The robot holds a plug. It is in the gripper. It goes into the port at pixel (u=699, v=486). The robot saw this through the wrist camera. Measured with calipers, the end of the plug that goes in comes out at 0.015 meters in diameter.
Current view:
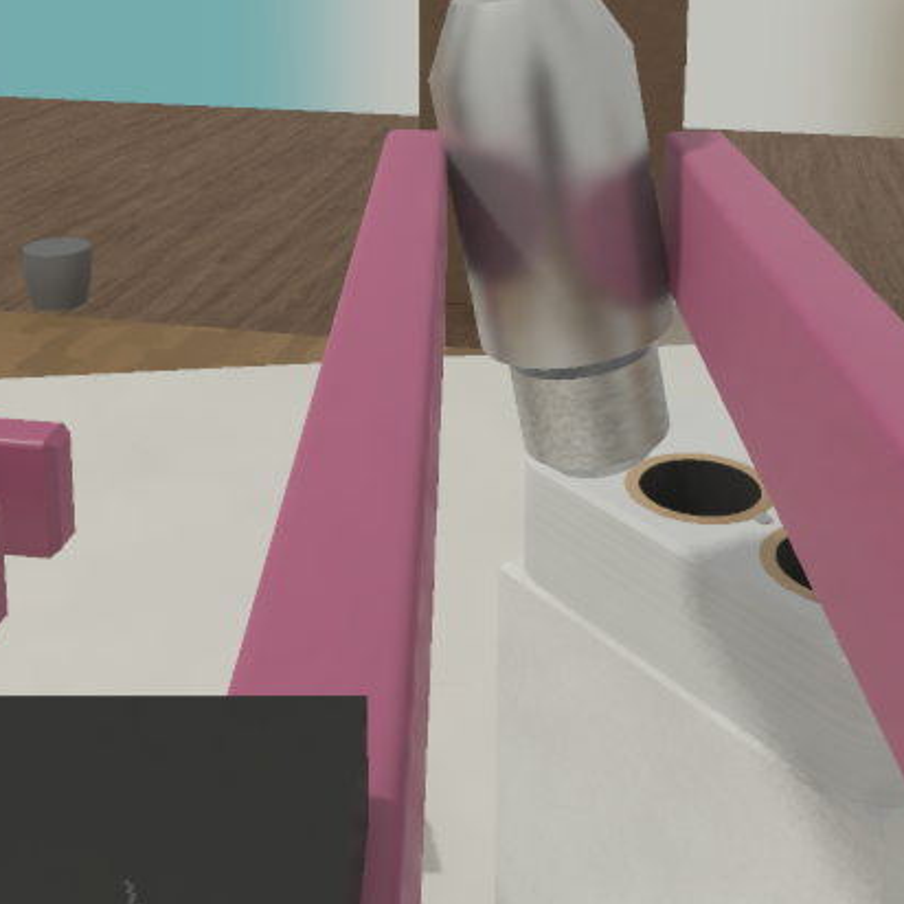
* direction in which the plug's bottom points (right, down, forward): [0.18, 0.96, 0.22]
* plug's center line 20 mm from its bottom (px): (567, 269)
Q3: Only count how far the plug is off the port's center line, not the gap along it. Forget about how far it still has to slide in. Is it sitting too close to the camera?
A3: Yes
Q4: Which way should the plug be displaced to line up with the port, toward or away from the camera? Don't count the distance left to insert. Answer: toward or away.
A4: away
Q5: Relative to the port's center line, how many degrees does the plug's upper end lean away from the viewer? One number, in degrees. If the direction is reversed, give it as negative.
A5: -3
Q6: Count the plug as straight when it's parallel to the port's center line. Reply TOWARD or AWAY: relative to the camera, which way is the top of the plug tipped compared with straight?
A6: TOWARD
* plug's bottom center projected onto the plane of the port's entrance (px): (595, 609)
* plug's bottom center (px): (600, 451)
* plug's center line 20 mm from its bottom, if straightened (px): (605, 264)
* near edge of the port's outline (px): (700, 516)
